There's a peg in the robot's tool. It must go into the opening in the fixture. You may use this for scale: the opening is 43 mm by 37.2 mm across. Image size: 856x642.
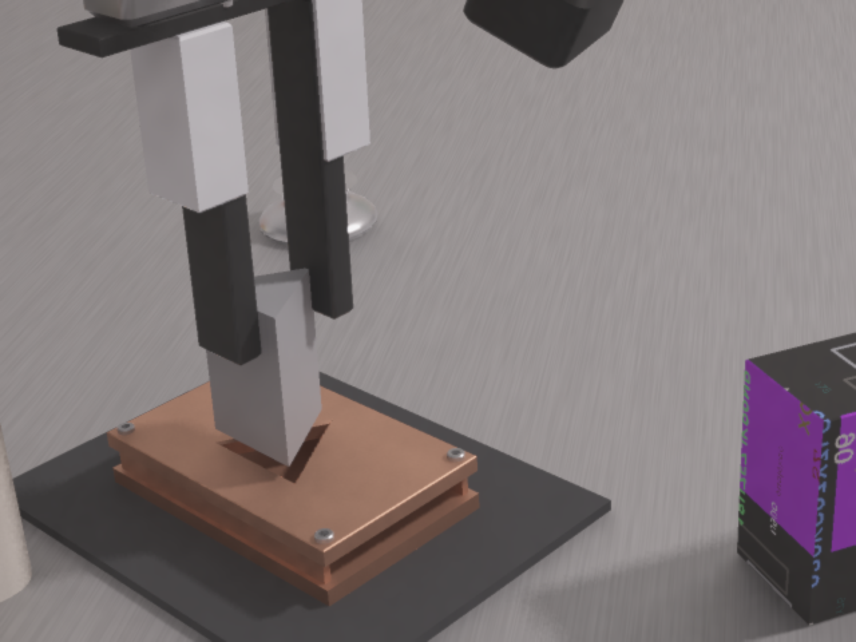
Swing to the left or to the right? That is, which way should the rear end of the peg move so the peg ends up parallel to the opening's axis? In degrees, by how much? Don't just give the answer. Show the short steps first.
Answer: Leading end at [275, 434]
50 mm back along its center line: [263, 316]
If it were straight, that would be at [261, 316]
The difference has a component of 2.6 px to the right
At about 2.76 px/mm, that's 2.6 / 2.76 = 0.9 mm
Its rear end leans asin(0.9 / 50) = 1° that way, so its leading end points to the left
Final answer: Left, 1 deg
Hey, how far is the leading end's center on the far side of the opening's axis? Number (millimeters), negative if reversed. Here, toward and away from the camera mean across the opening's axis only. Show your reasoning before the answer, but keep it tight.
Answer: Leading end at [275, 434], opening at [281, 447]
Gap along the axis ≈ 5.2 mm
Pushed straight in, it lands at [276, 446]
Its miss has a component of 2.3 px further from the camera
Scale that way ≈ 1.36 px/mm
Offset = 2.3 / 1.36 = 1.7 mm
Final answer: 1.7
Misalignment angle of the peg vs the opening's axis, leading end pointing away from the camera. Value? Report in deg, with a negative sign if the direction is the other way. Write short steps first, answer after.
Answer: If it were straight, the peg would be seen about 59° from end-on
It's seen about 59° from end-on
Its rear end leans 59 - 59 = 0°
Final answer: 0
